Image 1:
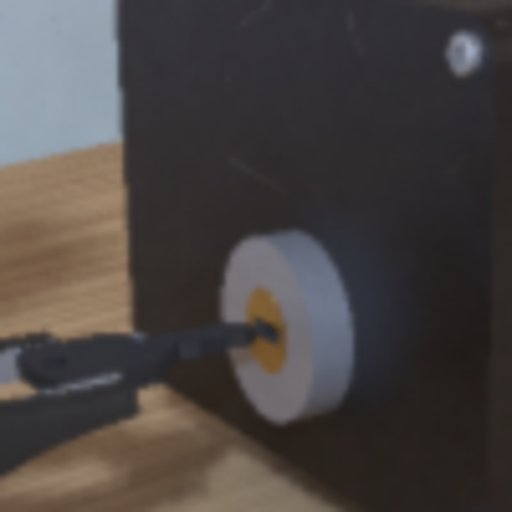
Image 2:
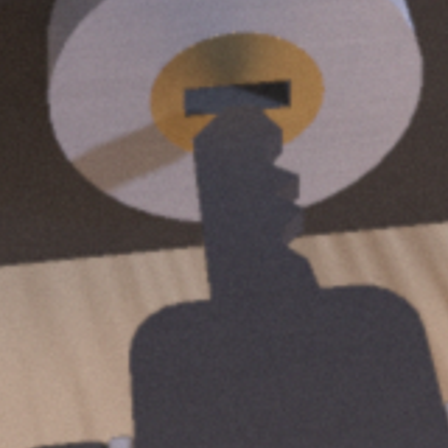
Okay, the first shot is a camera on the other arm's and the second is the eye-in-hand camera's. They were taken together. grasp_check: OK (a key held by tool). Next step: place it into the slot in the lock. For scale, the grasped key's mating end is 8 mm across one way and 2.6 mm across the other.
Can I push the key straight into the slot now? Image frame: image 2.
Yes. It's lined up and straight, so slide it straight in.
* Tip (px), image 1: (253, 332)
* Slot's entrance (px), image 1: (266, 330)
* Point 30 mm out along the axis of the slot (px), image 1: (94, 365)
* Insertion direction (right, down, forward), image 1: [0.94, -0.20, 0.27]
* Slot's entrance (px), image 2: (237, 97)
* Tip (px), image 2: (240, 117)
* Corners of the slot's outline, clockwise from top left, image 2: (182, 88), (290, 78), (290, 107), (184, 117)
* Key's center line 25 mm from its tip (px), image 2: (282, 389)
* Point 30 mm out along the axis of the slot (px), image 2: (287, 425)
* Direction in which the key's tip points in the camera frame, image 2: [-0.10, -0.66, 0.74]
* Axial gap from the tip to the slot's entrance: 2.3 mm
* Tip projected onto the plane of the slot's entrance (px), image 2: (237, 96)
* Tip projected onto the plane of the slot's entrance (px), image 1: (266, 330)
